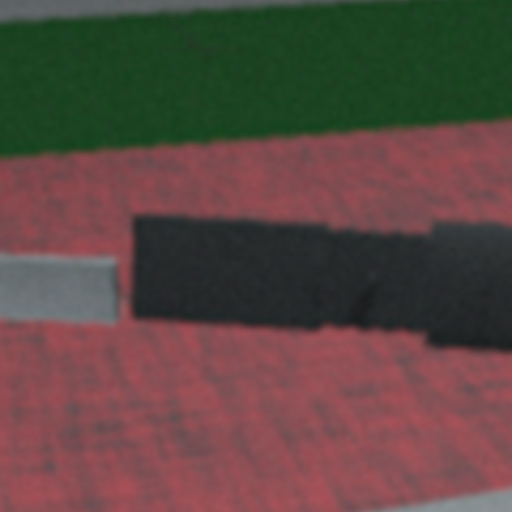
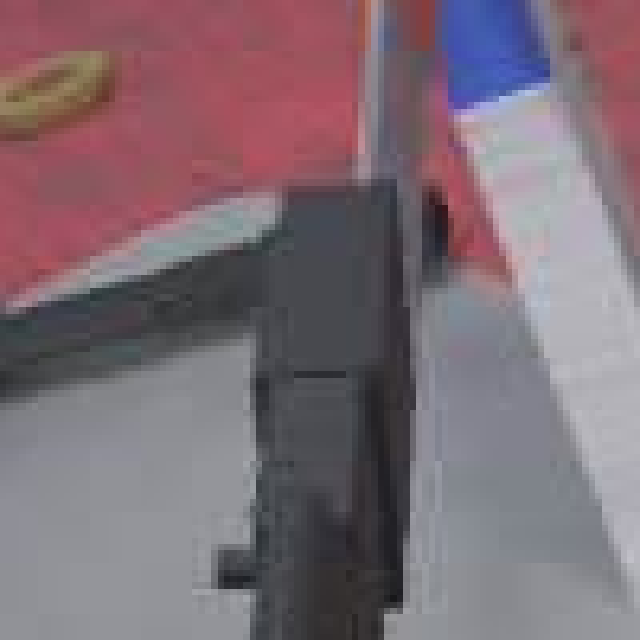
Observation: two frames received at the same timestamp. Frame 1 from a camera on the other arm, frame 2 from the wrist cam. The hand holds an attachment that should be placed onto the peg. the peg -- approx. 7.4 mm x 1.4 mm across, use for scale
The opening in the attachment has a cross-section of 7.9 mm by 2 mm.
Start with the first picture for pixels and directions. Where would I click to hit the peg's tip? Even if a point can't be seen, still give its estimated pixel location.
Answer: (119, 291)

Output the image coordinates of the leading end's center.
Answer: (137, 265)

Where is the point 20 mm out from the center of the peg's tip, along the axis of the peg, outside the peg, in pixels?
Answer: (299, 299)

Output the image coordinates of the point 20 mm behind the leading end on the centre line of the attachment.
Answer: (319, 276)

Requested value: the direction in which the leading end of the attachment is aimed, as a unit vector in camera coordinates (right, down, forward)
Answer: [-0.98, -0.07, 0.18]

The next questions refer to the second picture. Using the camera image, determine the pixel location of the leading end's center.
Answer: (349, 291)

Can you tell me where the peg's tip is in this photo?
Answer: (384, 326)

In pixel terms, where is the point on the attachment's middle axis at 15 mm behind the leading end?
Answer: (334, 437)

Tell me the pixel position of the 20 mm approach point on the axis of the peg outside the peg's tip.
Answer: (375, 518)

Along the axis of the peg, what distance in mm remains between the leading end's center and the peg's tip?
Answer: 2.4 mm

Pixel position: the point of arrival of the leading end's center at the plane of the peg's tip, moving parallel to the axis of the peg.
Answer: (350, 271)

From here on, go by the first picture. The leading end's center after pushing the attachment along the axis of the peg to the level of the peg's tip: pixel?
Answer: (116, 264)

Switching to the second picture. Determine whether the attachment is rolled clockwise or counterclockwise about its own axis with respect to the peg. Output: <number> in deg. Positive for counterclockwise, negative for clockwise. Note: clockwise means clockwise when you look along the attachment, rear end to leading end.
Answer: -15.1

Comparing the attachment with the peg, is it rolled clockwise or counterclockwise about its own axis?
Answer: Clockwise

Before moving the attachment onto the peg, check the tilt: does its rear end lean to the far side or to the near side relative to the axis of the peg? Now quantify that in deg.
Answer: 1.3° to the far side

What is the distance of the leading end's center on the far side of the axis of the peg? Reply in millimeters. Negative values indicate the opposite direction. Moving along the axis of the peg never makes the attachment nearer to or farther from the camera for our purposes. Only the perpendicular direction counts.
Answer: -2.8

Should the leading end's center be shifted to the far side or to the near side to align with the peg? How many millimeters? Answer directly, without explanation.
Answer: 2.8 mm to the far side

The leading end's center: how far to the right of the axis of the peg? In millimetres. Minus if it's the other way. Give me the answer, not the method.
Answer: -1.8

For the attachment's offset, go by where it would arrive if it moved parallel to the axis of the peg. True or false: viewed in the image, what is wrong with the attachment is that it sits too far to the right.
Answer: False
